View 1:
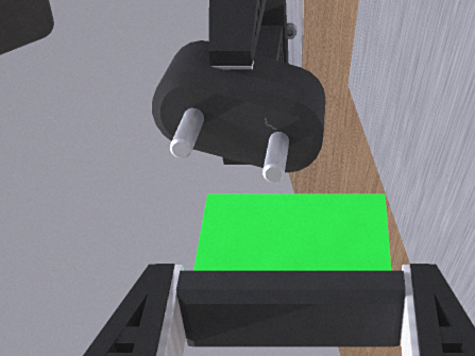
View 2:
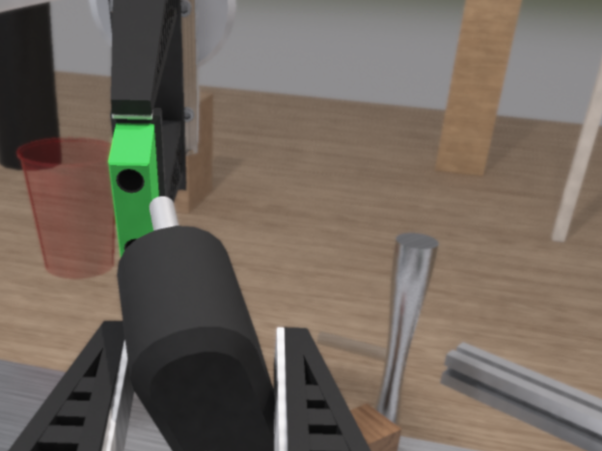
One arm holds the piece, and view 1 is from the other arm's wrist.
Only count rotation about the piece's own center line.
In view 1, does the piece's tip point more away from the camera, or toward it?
Toward
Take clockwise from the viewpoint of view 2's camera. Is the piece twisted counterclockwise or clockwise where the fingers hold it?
Counterclockwise
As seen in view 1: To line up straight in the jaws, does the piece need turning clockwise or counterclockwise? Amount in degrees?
16° counterclockwise
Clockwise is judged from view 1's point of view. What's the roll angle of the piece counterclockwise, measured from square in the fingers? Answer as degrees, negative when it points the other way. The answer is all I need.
-16
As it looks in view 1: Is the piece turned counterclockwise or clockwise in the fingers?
Clockwise
